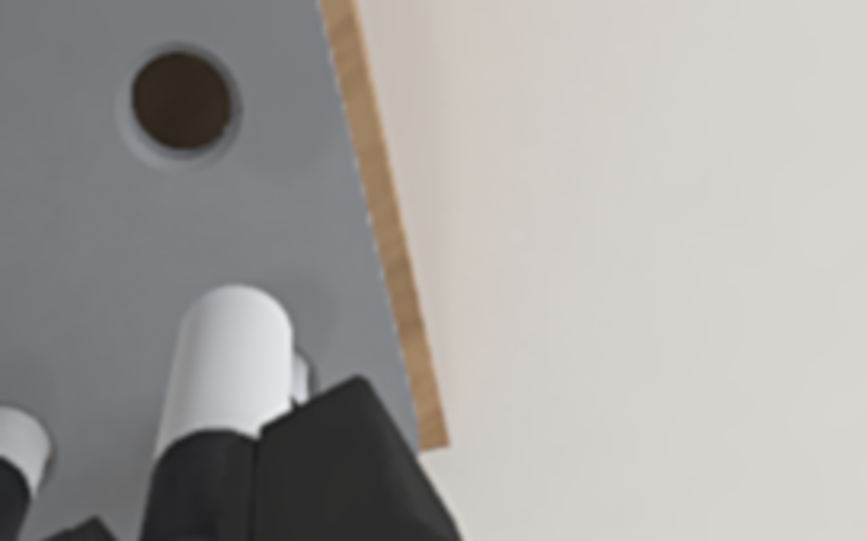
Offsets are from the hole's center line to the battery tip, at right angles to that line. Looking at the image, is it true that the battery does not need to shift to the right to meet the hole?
Yes
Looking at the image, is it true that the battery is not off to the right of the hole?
No
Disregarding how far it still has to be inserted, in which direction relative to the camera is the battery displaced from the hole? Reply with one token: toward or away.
away
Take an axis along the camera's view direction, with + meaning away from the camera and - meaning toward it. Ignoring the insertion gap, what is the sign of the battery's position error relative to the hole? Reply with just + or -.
+
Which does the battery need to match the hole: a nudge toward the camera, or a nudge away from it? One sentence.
It needs a nudge toward the camera.
